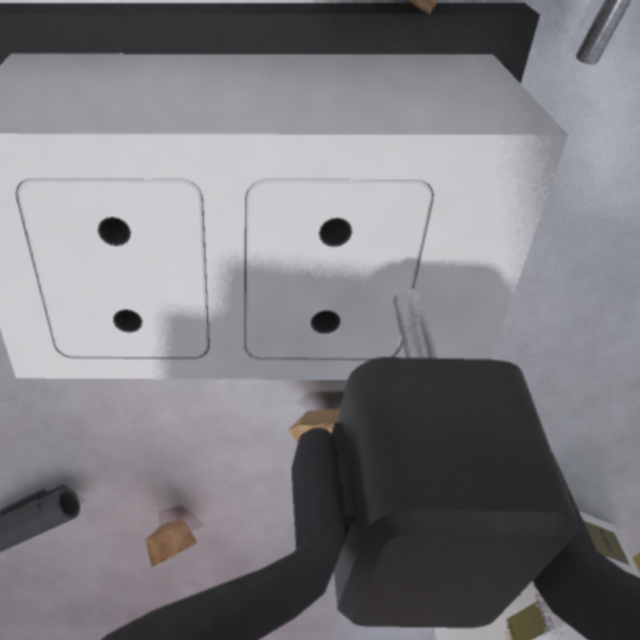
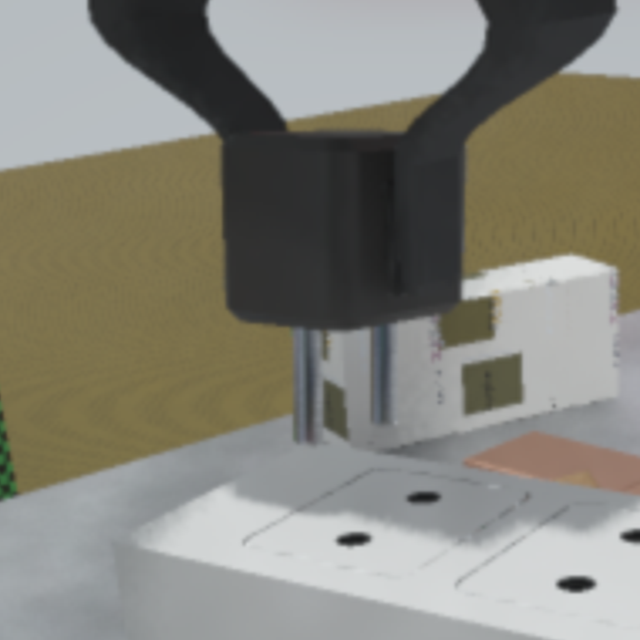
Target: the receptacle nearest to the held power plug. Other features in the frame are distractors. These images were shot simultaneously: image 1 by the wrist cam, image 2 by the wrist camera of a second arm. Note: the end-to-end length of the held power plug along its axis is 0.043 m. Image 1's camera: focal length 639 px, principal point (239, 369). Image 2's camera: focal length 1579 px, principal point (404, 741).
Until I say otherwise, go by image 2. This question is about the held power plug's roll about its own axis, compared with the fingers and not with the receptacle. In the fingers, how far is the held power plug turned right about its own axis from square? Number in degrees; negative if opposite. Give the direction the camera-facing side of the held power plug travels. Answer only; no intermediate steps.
4

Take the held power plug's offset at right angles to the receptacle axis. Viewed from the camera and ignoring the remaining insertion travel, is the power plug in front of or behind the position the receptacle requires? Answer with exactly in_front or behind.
behind

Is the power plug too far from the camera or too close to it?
Too far from the camera, by 9.8 mm.

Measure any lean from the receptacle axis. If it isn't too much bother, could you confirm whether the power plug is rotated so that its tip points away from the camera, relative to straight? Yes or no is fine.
No

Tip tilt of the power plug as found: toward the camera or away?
As found, the tip is tilted 6° toward the camera.
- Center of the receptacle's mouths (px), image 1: (330, 279)
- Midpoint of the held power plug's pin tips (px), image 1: (394, 337)
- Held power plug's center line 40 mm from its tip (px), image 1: (440, 562)
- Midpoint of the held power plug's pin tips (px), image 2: (347, 433)
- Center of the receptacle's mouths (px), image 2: (389, 517)
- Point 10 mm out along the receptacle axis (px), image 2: (385, 455)
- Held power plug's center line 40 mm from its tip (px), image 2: (346, 157)
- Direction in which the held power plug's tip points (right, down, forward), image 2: [-0.01, 0.92, 0.39]
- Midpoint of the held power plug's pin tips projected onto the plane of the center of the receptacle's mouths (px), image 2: (352, 498)
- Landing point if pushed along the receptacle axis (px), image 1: (384, 301)
